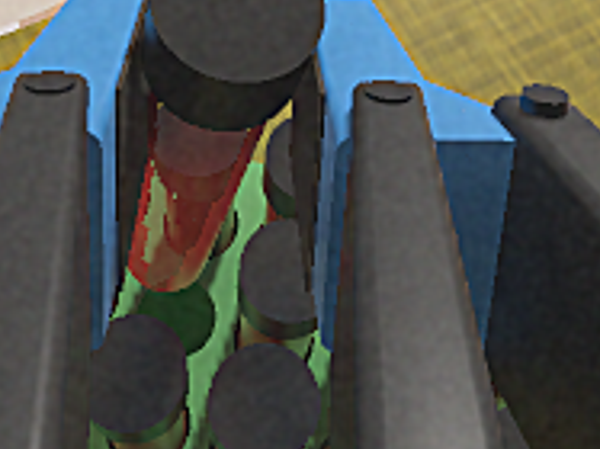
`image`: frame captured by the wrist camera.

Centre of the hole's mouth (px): (176, 317)
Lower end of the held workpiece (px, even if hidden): (166, 251)
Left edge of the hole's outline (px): (135, 324)
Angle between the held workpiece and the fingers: 51°
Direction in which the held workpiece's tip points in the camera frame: [-0.20, 0.51, 0.84]
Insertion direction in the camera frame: [-0.08, 0.55, 0.83]

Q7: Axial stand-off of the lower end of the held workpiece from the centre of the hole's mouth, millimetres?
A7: Hard to tell at this size: roughly 28 to 52 mm. A closer look would help.
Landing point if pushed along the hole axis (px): (173, 311)

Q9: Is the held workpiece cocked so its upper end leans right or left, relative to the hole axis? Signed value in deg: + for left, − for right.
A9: -7

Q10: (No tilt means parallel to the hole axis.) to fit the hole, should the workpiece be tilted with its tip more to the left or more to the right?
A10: right

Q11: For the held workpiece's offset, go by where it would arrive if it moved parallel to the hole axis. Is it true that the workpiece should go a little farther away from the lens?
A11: No

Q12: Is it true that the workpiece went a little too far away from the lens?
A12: Yes

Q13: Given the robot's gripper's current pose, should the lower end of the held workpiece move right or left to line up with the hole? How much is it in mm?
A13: Right, 1 mm

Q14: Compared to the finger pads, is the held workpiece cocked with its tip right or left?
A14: Left

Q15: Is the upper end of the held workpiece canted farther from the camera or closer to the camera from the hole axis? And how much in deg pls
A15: Closer, 3°

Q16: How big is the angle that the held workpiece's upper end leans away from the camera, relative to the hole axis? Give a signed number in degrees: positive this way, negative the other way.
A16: -3
